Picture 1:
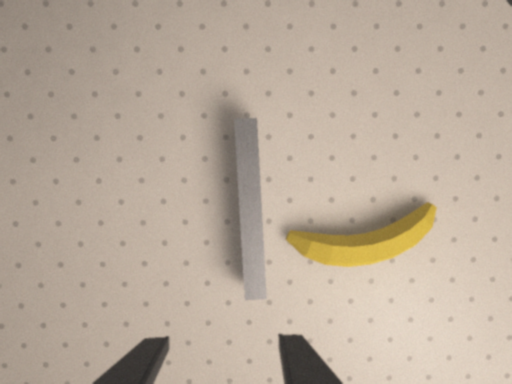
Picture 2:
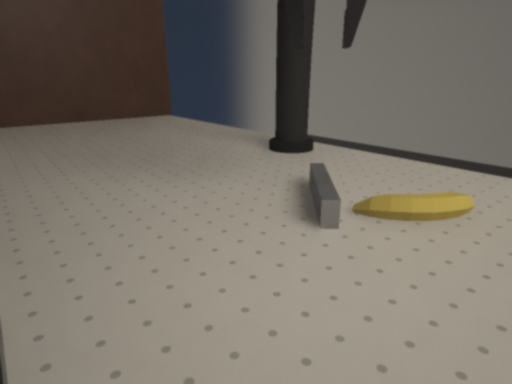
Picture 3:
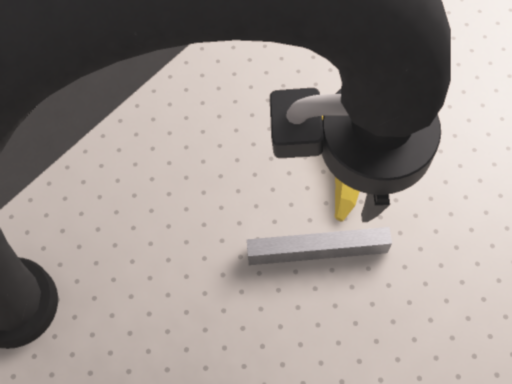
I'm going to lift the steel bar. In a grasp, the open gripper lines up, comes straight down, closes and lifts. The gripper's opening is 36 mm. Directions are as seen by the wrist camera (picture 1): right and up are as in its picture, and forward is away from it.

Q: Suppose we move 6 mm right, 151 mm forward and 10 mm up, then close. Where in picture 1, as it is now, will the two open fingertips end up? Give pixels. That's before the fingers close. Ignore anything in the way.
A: (230, 238) and (272, 237)

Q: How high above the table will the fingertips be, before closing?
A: 12 mm

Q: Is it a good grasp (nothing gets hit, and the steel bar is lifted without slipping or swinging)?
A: Yes
